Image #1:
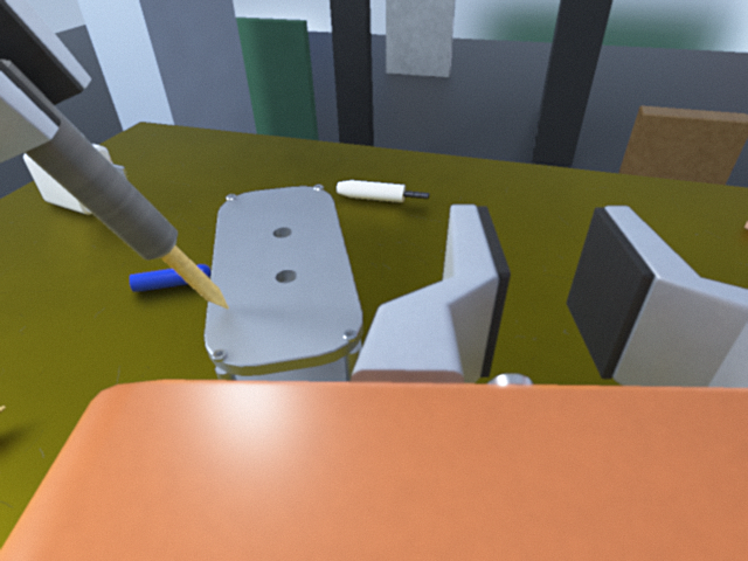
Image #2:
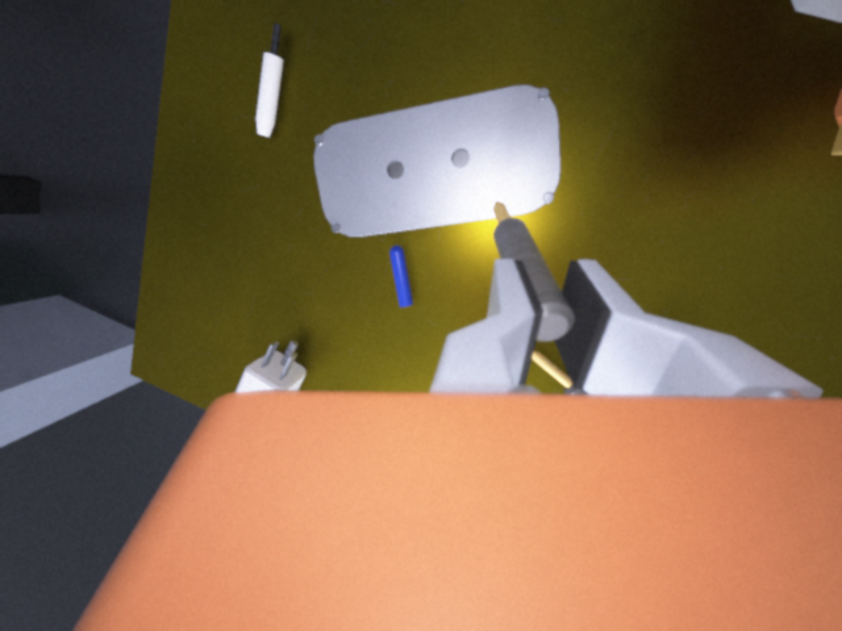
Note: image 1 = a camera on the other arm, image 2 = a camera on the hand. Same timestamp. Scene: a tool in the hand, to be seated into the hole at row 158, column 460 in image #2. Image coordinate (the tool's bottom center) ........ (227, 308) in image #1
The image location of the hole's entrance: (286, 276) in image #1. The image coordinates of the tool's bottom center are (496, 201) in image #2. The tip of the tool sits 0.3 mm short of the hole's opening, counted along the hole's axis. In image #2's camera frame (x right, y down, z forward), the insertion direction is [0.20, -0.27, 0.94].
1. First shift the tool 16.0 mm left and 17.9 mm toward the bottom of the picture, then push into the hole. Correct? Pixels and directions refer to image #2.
No. That move goes the wrong way. Swing the tool's back end 10° left and 21° toward the top of the picture, pivoting on its bottom. Shift the tool 16.0 mm left and 17.9 mm toward the top of the picture. Then guide it straight in.

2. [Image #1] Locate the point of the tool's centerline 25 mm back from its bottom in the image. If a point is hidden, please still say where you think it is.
(178, 261)

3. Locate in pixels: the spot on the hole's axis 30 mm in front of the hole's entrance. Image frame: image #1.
(273, 202)

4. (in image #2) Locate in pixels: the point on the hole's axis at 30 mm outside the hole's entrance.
(452, 146)

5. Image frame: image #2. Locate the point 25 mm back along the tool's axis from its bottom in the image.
(506, 224)

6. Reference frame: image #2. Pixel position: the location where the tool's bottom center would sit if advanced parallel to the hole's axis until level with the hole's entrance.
(496, 201)

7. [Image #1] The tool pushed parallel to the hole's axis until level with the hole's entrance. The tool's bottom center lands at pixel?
(228, 309)

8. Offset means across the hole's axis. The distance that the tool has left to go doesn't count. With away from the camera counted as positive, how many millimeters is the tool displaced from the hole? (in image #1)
-10.8 mm

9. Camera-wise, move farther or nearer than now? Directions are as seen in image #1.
Farther
